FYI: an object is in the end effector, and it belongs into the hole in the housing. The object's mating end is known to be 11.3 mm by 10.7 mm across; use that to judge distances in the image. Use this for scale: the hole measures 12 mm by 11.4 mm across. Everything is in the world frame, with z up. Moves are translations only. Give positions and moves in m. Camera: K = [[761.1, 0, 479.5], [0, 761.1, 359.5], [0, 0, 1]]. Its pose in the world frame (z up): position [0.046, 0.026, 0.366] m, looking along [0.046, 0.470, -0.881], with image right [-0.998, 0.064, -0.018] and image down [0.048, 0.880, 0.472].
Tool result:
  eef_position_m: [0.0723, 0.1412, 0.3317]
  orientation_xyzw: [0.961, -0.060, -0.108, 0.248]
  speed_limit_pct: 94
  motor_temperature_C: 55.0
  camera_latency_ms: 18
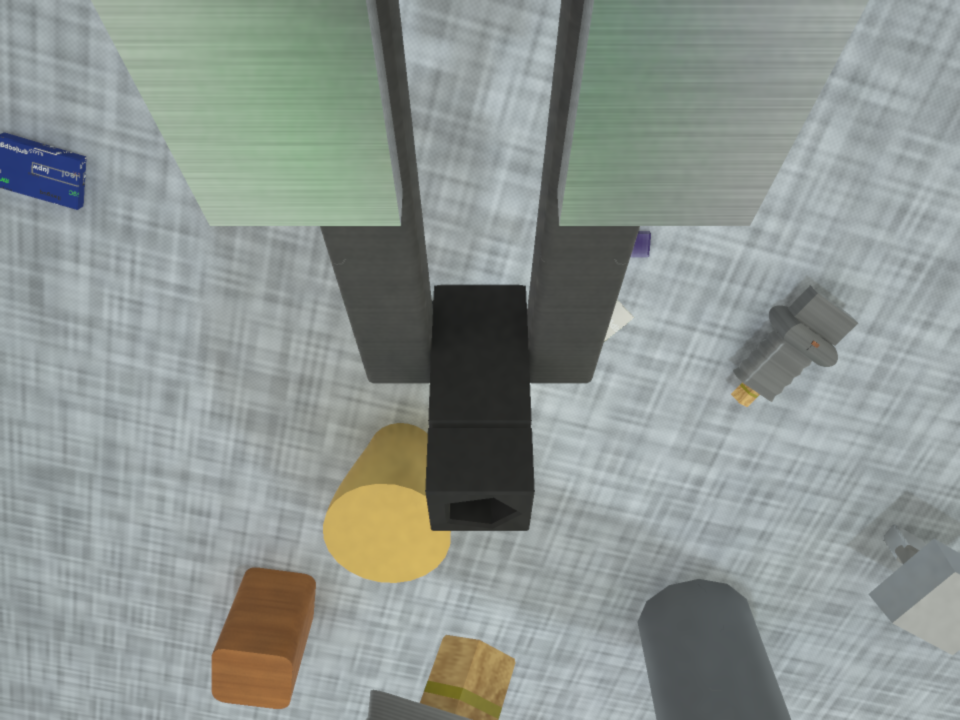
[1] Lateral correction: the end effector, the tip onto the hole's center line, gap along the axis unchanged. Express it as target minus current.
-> [0.0001, 0.0000, 0.0000]

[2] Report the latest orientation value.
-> [0.961, -0.060, -0.108, 0.248]

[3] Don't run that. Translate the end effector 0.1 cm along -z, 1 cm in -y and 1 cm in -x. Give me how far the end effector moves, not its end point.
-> [-0.0100, -0.0100, -0.0010]
